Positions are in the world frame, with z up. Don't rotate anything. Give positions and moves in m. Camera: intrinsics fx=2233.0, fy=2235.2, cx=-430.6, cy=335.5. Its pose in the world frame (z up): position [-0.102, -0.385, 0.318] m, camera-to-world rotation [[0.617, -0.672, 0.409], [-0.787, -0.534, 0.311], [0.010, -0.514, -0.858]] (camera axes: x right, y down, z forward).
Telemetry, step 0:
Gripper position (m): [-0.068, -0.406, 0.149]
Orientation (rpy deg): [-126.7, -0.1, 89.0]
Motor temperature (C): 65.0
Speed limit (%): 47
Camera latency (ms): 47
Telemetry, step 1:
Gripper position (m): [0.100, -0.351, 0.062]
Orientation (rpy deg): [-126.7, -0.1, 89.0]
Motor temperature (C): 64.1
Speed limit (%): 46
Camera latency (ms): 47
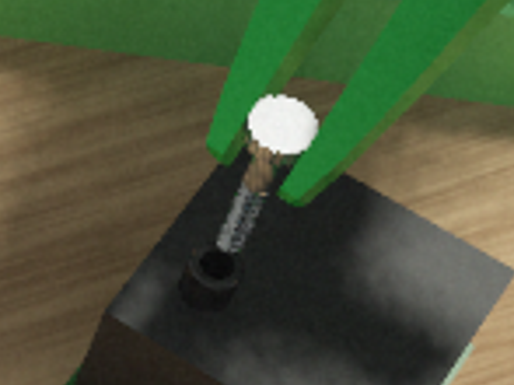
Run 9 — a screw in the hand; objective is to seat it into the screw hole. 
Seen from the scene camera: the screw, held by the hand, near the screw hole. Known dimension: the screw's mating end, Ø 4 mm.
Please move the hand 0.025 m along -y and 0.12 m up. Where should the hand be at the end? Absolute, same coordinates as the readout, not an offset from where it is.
[0.100, -0.376, 0.182]
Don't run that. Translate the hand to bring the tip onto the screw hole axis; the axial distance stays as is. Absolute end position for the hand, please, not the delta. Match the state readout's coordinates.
[0.097, -0.351, 0.062]
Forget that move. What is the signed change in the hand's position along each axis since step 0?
[0.168, 0.055, -0.087]
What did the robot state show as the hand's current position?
[0.100, -0.351, 0.062]
